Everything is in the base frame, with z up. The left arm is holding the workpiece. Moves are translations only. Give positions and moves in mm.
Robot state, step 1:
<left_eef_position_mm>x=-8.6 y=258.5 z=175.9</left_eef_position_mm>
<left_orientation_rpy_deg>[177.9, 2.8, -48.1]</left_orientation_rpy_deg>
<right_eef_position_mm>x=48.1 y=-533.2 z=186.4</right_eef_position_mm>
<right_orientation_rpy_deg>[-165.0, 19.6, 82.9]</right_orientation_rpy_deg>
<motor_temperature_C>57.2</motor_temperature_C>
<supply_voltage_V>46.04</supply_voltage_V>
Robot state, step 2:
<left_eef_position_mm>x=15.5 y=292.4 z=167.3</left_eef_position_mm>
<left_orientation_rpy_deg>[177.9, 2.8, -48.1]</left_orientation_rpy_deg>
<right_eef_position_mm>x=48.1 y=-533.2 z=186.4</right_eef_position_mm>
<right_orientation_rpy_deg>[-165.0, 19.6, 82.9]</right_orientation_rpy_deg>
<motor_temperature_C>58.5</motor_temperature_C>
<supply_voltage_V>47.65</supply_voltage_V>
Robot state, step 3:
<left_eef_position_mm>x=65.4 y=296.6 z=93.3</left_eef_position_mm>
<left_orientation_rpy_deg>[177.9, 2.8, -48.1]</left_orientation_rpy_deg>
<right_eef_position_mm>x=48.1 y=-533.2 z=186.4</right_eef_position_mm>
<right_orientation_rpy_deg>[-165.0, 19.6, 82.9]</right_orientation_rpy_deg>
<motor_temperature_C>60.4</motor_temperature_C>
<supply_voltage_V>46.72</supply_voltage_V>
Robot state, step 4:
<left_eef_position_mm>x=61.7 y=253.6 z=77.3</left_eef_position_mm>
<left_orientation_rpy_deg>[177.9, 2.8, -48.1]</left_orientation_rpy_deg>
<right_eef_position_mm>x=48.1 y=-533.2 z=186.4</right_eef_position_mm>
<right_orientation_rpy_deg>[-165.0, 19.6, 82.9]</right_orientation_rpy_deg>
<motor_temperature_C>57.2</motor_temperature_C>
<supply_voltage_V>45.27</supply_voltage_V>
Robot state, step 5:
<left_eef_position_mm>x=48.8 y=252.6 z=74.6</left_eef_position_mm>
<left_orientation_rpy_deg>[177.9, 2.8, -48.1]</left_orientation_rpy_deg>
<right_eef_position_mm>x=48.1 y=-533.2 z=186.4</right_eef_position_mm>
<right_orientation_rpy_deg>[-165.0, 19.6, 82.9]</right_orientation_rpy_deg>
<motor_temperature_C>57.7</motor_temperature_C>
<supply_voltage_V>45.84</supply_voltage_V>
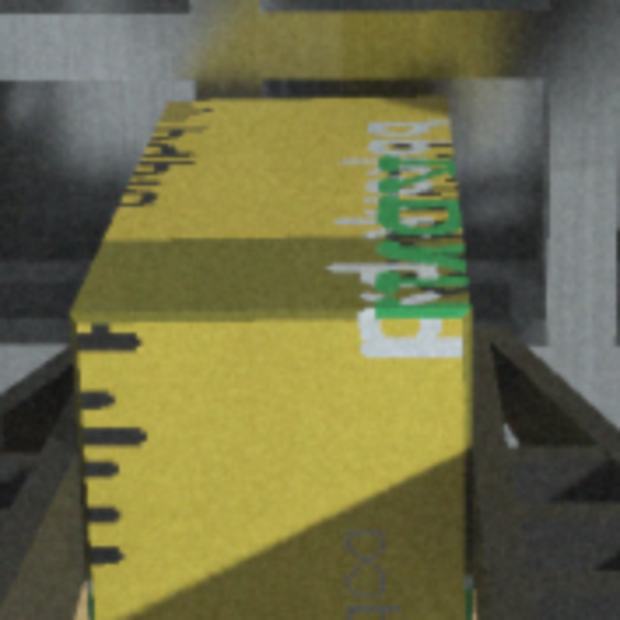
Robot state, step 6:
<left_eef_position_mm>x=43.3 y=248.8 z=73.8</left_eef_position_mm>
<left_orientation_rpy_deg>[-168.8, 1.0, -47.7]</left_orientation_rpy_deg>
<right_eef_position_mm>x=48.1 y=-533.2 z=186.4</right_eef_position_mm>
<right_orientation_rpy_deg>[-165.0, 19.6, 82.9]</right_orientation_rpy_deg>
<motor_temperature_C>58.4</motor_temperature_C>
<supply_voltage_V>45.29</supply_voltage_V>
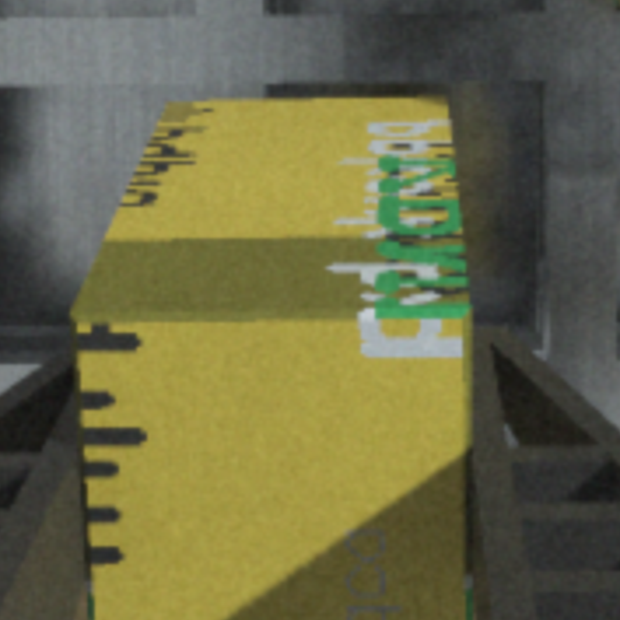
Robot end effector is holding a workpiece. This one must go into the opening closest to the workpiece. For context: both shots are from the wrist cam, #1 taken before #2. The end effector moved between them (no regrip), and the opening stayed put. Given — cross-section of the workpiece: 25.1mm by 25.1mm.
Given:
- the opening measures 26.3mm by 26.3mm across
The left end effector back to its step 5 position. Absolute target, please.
x=48.8 y=252.6 z=74.6

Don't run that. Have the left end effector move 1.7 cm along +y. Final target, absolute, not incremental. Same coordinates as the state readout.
x=43.3 y=265.8 z=73.8
